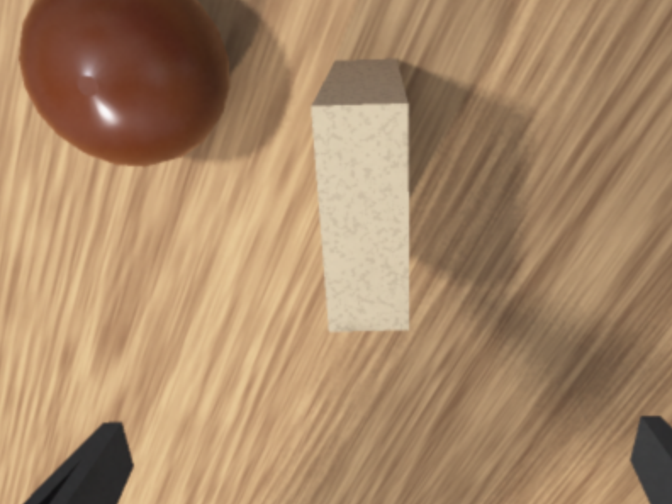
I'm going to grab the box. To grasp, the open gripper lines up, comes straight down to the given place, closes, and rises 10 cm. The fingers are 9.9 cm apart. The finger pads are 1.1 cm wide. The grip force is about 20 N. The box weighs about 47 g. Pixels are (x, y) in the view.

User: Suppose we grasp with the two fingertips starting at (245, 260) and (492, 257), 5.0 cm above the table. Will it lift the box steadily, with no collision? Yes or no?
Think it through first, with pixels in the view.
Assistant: Way in: clear.
The fingers overlap it by 4.9 cm from their tips.
Width at the pads: 2.5 cm
Once gripped, the pads press on it head-on.
Weight: about 47 g
Center of mass: (367, 177), 3.5 cm horizontally from the middle of where it's gripped
The pads can hold that.
Answer: Yes
